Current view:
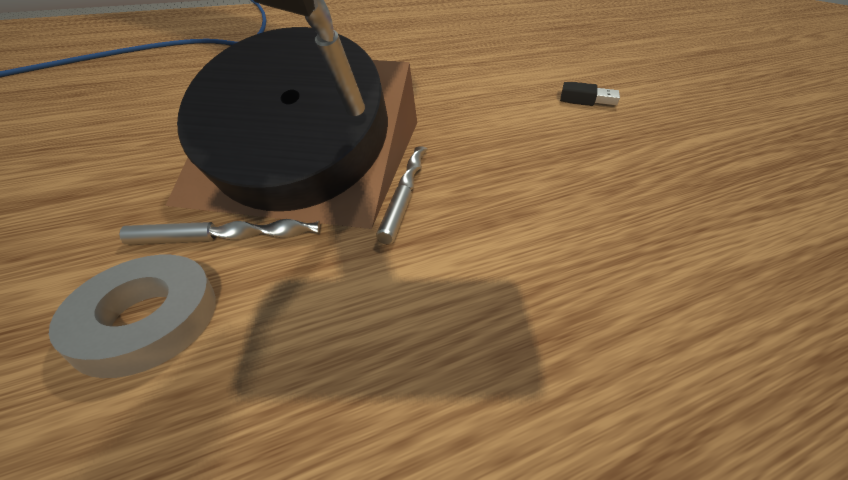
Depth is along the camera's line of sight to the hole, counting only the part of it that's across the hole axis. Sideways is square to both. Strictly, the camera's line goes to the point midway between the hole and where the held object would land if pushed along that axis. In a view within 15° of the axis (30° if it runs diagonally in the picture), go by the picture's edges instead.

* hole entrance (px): (290, 96)
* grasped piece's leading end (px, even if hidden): (356, 109)
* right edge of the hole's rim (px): (299, 93)
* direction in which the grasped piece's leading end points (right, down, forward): [0.13, 0.40, 0.91]
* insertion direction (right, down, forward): [0.07, 0.40, 0.91]
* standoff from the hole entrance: 6 mm
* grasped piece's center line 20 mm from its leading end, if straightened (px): (340, 59)

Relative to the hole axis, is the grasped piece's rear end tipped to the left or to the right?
left

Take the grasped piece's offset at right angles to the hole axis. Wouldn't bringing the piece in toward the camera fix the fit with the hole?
No

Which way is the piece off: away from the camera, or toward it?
toward
